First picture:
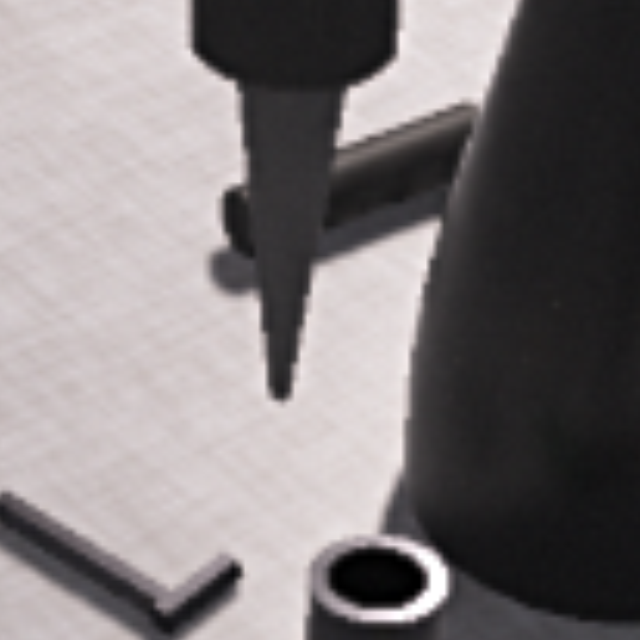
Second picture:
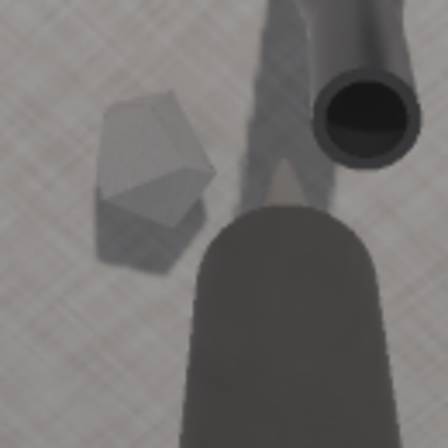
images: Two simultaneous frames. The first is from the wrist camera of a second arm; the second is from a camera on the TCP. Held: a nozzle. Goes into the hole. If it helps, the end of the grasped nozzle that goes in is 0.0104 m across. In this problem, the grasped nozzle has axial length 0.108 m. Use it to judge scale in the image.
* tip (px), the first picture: x=279, y=396
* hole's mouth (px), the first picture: x=377, y=577
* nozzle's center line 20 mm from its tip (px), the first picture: x=287, y=208
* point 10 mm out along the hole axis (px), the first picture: x=382, y=500
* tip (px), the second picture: x=283, y=167
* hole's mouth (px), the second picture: x=366, y=119
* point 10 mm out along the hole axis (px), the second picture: x=370, y=149
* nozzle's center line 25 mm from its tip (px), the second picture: x=285, y=248
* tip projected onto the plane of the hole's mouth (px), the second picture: x=283, y=106
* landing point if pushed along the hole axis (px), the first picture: x=275, y=558
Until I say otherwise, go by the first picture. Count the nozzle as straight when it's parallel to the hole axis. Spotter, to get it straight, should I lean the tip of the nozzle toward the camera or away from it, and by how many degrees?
Away from the camera, 3°
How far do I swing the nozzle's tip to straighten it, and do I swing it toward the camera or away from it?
3°, away from the camera
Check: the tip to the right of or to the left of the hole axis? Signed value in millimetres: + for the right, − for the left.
-10.6
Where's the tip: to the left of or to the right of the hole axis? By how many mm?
10.6 mm left
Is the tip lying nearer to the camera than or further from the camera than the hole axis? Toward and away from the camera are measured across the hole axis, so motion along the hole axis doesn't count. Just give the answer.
further
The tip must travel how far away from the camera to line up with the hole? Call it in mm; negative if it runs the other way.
-2.5
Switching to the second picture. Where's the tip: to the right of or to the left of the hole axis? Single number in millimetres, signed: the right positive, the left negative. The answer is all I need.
-10.6
